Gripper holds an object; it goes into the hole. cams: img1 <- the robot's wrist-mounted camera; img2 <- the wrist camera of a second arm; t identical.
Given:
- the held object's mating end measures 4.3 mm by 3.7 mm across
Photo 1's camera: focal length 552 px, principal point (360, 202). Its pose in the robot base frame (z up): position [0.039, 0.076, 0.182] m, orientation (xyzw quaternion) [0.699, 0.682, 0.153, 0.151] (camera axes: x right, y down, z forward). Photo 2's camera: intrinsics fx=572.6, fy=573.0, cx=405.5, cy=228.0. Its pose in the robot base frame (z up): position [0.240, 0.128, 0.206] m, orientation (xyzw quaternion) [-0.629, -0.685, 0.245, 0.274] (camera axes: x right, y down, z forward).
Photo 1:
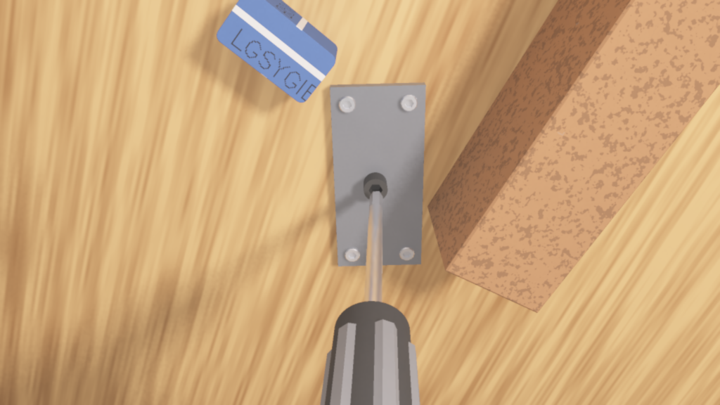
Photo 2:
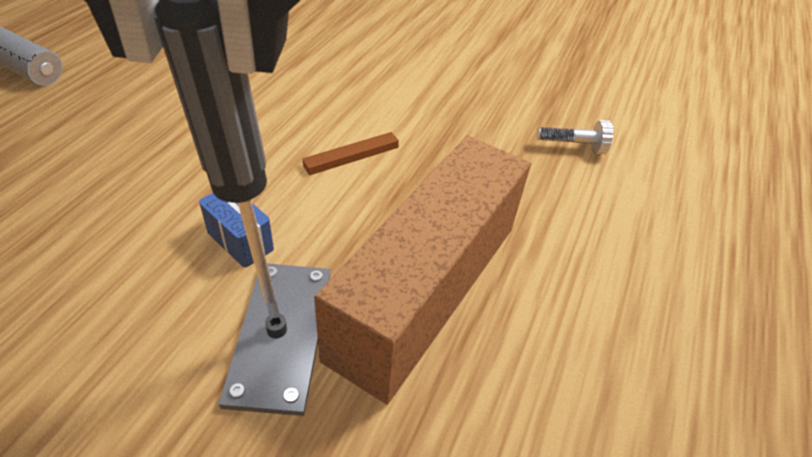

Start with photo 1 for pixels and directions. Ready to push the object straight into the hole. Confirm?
No. Tilt the object's back end 2.7 degrees to the right, pivoting on its tip. Then slide it straight in.
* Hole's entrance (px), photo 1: (375, 190)
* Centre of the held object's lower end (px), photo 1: (376, 196)
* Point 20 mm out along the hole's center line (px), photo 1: (377, 216)
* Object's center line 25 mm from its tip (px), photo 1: (375, 232)
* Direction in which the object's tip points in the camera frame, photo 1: [0.04, -0.43, 0.90]
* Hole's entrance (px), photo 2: (275, 321)
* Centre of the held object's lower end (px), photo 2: (274, 314)
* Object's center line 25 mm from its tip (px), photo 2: (263, 274)
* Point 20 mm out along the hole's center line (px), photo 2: (270, 291)
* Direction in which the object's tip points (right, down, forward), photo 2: [-0.02, 0.67, 0.74]
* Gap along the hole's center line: 5 mm
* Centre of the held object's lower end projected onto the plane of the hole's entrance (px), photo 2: (275, 321)
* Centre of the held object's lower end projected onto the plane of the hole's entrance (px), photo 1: (375, 189)
